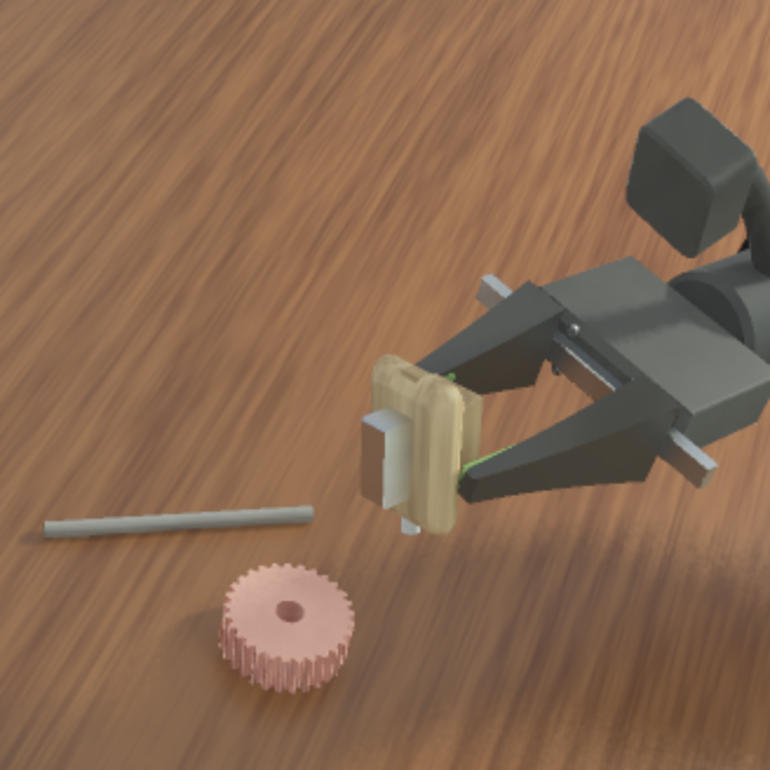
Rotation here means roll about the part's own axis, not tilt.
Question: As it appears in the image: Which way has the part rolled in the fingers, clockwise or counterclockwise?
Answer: counterclockwise
